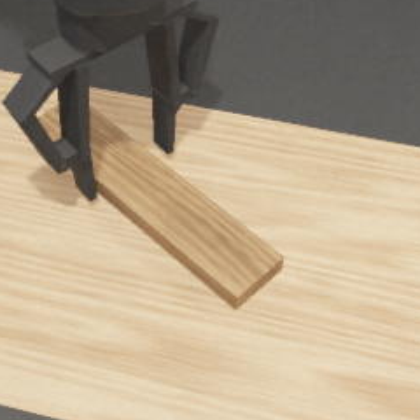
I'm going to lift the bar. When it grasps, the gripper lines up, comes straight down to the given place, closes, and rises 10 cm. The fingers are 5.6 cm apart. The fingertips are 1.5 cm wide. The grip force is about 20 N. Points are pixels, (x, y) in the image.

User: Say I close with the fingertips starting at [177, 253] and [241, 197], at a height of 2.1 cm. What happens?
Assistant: The fingers miss it, and close on air.
